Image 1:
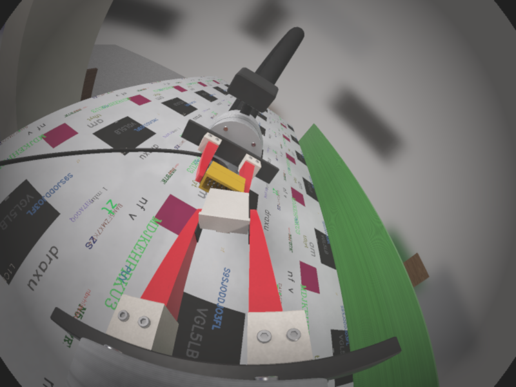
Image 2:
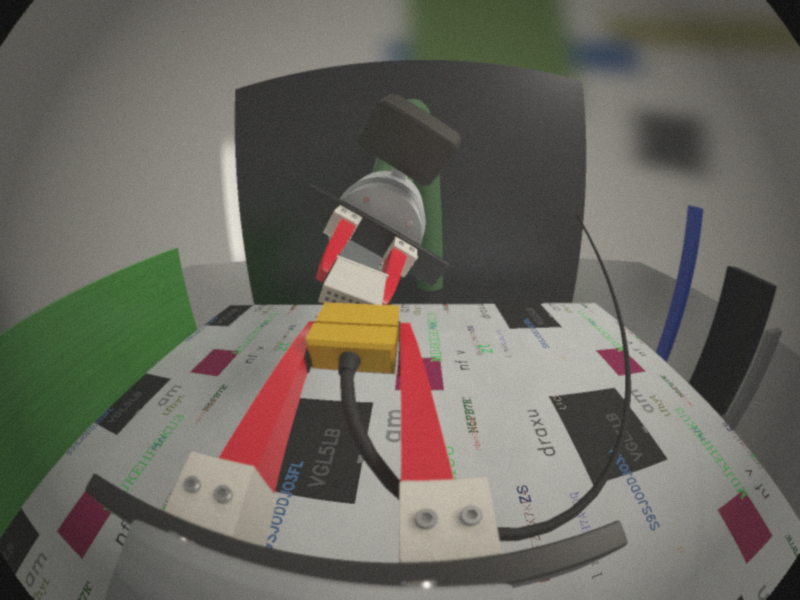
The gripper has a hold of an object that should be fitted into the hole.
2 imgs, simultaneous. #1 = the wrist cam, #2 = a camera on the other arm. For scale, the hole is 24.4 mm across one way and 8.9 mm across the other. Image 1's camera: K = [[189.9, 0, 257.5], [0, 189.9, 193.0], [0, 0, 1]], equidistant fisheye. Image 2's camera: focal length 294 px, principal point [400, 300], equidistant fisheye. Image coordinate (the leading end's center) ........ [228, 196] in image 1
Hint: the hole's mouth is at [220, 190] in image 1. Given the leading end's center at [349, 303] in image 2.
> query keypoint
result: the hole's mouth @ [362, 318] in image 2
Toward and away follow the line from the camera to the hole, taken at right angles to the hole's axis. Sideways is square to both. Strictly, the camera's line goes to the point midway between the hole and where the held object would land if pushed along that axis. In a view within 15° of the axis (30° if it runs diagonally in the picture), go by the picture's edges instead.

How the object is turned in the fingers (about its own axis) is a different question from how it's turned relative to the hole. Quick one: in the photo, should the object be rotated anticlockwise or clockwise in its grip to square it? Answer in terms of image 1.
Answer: It should be rotated anticlockwise in its grip.
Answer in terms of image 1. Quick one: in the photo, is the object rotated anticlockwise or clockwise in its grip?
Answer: It's rotated clockwise in its grip.
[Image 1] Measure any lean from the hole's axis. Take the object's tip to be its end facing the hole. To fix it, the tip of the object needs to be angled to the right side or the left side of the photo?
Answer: It needs to be angled to the right side.
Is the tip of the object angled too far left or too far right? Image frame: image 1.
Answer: Too far left
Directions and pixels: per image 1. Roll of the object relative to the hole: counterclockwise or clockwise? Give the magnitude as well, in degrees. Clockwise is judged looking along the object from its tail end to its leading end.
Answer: Counterclockwise, 22°
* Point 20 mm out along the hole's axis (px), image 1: [214, 206]
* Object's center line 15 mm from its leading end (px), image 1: [226, 209]
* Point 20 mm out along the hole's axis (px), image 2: [369, 293]
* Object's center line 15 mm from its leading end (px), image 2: [355, 286]
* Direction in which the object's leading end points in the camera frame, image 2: [-0.03, 0.50, -0.86]
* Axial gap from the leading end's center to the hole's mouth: 6.0 mm
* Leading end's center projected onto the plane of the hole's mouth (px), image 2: [346, 312]
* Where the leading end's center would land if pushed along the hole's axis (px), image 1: [230, 191]
